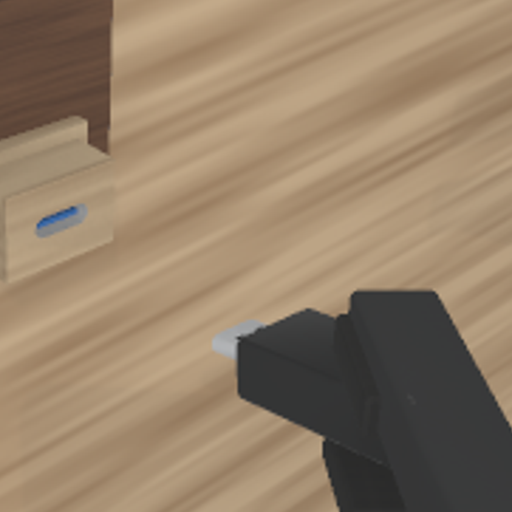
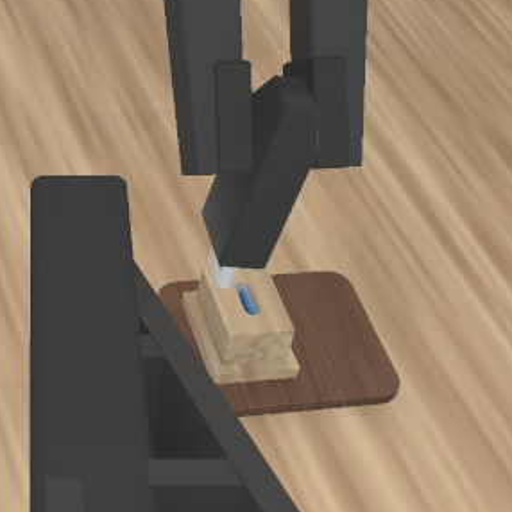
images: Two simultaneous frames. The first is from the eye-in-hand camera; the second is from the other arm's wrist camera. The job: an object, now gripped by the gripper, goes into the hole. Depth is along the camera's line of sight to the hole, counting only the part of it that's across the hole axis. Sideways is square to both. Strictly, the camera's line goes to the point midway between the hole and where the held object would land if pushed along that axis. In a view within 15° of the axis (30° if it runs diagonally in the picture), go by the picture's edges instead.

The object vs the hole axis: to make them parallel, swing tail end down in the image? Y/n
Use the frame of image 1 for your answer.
yes
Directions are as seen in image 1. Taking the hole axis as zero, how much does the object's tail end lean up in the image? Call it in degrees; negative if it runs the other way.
7.0
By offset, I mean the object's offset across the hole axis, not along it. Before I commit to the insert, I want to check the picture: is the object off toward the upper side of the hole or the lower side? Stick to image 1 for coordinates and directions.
It's off toward the lower side in the picture.
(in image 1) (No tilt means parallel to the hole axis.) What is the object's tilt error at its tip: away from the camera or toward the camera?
The tip is off by 5.4° away from the camera.
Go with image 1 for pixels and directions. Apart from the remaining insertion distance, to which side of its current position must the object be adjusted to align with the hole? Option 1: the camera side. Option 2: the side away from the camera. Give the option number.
1
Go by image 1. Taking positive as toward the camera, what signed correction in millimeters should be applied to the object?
+18 mm
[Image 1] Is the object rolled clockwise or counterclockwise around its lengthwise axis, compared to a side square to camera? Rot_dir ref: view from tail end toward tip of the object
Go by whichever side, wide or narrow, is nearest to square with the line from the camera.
counterclockwise
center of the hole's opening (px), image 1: (61, 220)
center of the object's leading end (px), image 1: (232, 334)
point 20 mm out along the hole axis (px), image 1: (165, 284)
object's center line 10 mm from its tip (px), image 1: (290, 358)
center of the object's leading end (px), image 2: (218, 272)
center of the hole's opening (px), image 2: (247, 298)
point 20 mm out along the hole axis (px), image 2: (268, 215)
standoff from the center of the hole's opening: 20 mm
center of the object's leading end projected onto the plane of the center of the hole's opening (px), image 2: (200, 353)
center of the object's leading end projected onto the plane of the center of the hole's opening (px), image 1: (132, 272)
